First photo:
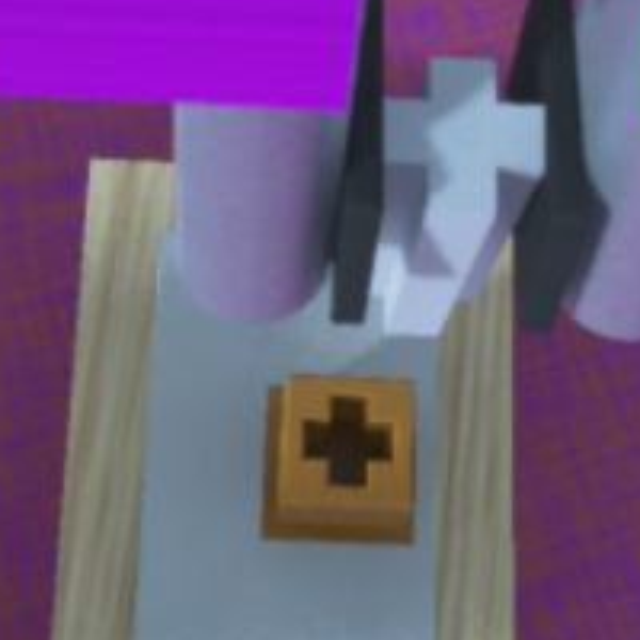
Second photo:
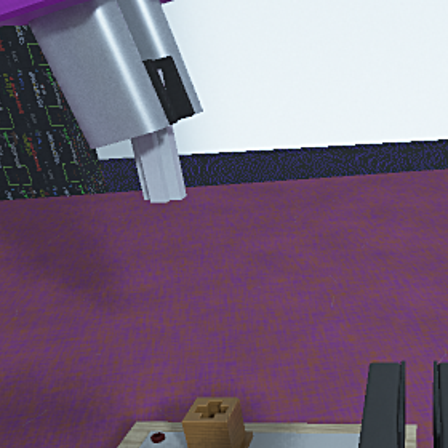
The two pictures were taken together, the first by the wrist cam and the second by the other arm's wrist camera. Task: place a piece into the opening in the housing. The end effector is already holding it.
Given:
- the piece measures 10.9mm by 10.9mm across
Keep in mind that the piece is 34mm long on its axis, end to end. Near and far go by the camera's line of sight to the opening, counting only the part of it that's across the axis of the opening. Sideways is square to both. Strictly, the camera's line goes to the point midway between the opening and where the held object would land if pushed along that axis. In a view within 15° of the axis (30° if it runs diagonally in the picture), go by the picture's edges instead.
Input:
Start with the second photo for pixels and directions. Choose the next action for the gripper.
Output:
It's lined up and straight, so push it straight in.

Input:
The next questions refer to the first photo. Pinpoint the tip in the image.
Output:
(411, 272)

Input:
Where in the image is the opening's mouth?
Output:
(349, 439)

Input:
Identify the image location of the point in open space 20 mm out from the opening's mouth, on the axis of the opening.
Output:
(362, 405)

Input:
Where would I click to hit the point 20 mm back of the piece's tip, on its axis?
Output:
(439, 197)

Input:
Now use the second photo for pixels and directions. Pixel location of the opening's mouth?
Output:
(211, 408)

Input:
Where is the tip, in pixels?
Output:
(165, 197)

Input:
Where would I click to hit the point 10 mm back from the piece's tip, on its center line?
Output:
(158, 162)

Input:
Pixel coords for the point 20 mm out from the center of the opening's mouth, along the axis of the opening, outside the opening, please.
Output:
(200, 359)

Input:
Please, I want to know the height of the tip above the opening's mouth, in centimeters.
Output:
7.5

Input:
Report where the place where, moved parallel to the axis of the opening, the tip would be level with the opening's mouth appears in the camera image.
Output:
(211, 409)

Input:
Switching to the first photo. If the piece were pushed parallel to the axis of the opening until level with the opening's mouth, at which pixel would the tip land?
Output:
(348, 439)
